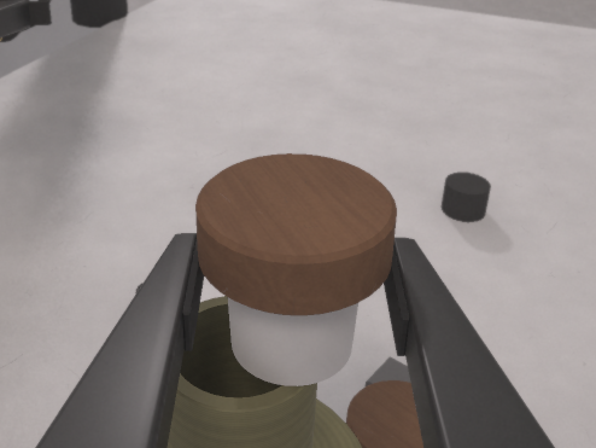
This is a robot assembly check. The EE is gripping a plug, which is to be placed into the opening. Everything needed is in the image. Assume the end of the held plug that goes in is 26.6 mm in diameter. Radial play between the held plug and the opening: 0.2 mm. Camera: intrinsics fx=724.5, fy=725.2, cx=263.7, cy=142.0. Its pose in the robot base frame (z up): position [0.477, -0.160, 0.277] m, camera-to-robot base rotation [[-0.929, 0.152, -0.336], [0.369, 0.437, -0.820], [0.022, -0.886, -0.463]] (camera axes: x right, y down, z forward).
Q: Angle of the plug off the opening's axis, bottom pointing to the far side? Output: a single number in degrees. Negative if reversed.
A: 0
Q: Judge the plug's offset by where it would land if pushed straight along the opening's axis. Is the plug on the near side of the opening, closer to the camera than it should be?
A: No
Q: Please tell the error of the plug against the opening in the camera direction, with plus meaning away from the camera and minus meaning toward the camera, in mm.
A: +2 mm
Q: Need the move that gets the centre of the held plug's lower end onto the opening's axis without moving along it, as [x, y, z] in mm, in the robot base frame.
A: [10.8, -2.4, 0.0]
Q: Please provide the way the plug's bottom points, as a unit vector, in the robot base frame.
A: [-0.01, 0.01, -1.00]
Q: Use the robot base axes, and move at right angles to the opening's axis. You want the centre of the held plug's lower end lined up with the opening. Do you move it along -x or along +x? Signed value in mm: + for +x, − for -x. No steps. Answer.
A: 11
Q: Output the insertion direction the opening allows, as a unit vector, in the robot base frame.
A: [0.00, 0.00, -1.00]
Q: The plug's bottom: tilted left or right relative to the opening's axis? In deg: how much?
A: 1° right
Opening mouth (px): (238,346)
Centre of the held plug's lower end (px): (291,340)
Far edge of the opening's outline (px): (241,303)
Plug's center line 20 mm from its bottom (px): (294,261)
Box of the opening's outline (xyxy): [172, 303, 304, 397]
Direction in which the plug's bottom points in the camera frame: [-0.01, 0.89, 0.46]
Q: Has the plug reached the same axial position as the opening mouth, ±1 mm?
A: Yes
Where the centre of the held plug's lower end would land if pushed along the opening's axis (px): (291,341)
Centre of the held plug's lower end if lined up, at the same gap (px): (238,345)
